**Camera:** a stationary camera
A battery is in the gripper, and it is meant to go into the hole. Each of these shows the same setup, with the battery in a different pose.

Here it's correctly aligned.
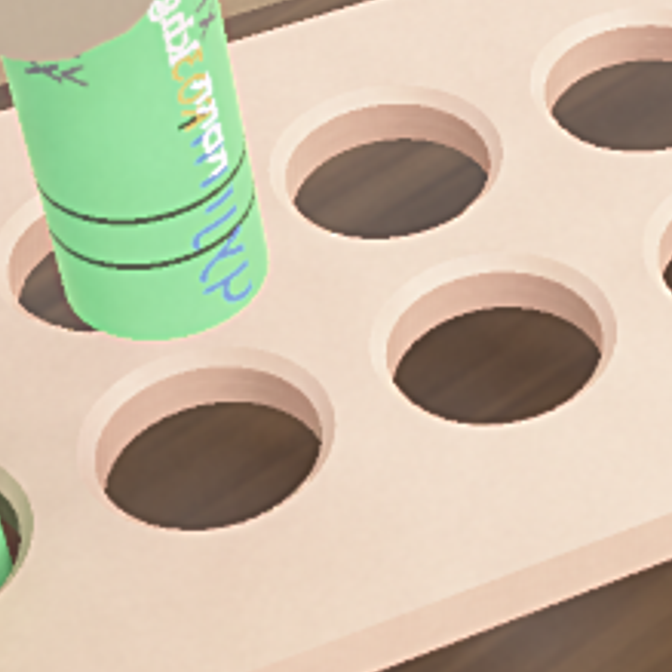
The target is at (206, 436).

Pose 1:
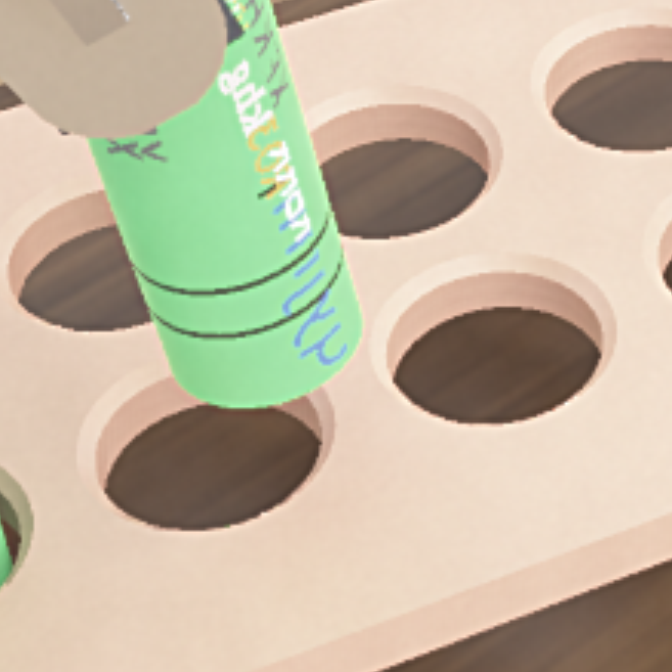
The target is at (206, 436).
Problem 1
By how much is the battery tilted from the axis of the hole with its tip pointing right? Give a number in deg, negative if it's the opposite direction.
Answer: 4.8

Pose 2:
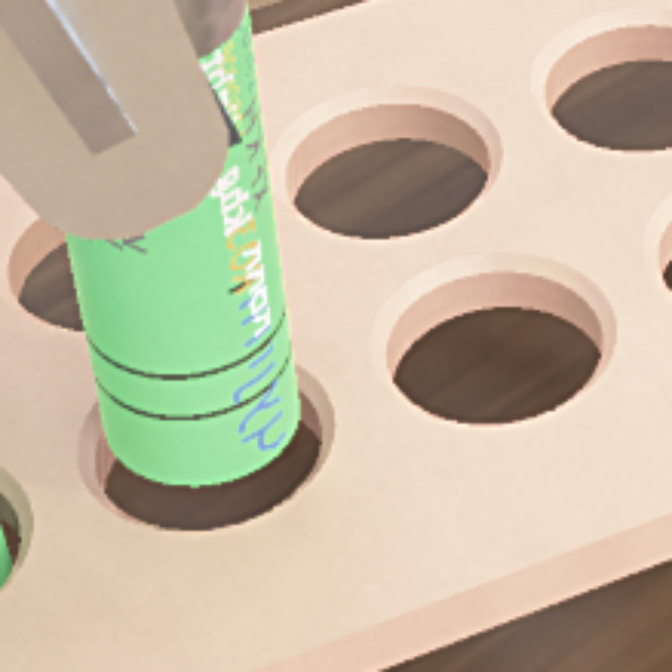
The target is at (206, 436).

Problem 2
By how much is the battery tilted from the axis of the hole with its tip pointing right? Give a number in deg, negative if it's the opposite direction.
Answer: -2.7

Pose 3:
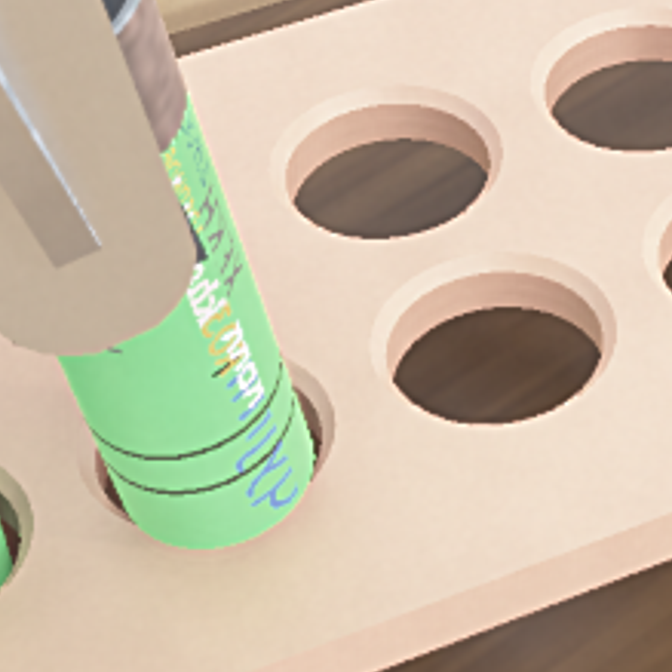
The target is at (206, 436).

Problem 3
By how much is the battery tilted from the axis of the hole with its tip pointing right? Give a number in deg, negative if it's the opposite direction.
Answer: 5.3

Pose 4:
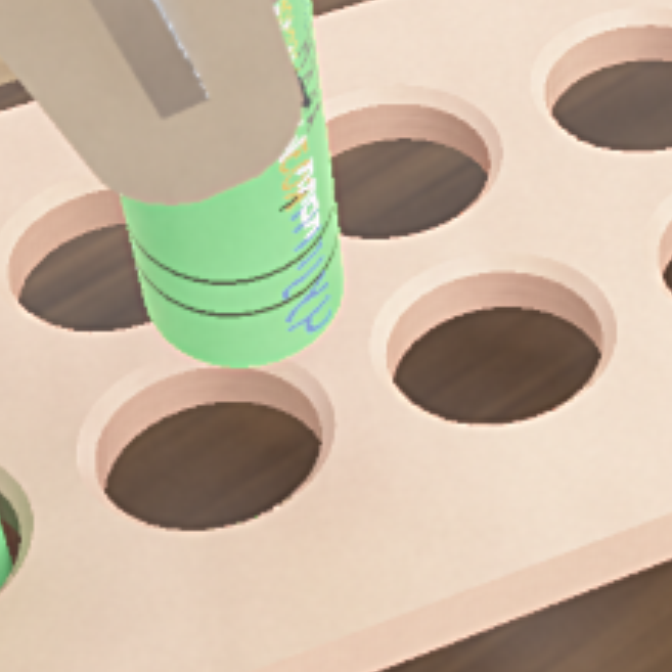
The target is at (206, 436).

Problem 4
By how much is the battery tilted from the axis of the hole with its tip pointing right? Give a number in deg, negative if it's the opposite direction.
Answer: -0.8

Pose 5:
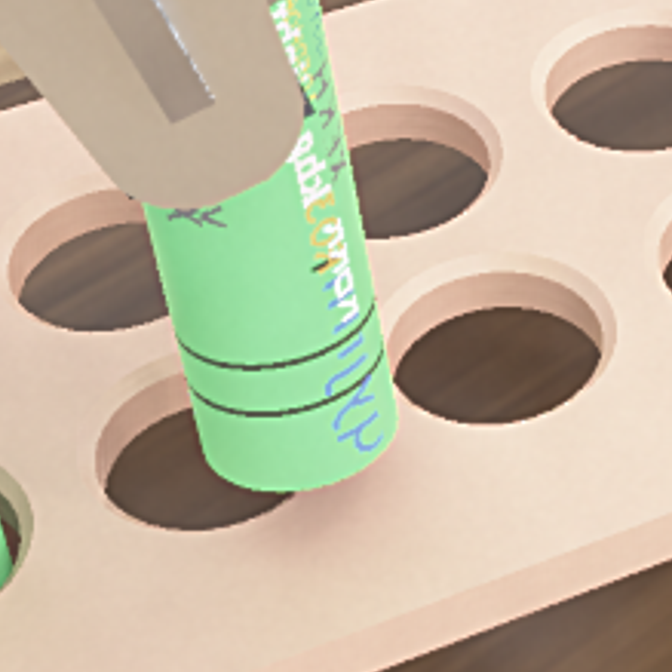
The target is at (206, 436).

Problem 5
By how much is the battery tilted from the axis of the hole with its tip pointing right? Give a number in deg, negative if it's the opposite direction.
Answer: 0.6

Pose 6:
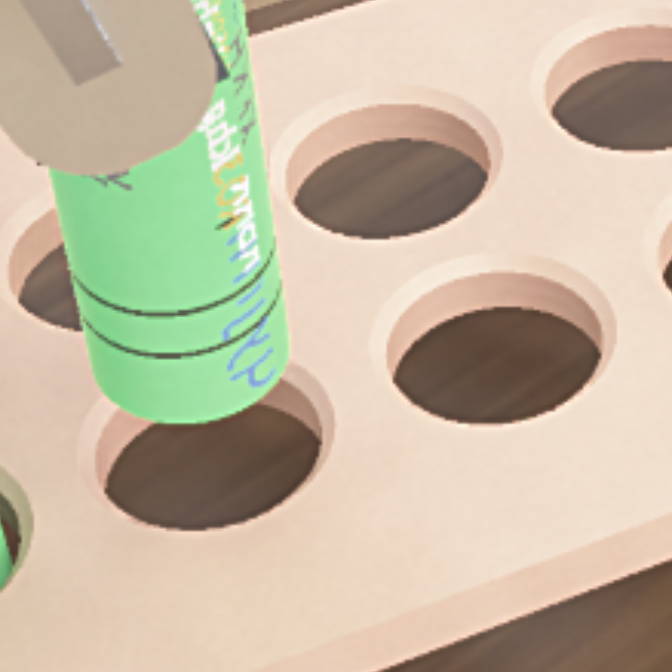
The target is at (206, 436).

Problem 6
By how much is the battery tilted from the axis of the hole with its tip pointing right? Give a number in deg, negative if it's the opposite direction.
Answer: -2.1

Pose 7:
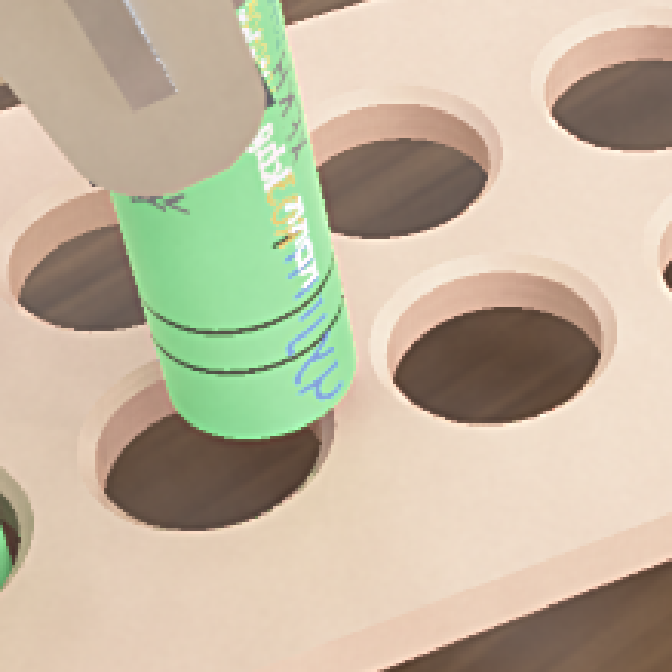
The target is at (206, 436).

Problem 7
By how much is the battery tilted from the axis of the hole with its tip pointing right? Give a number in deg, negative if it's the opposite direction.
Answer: 1.7
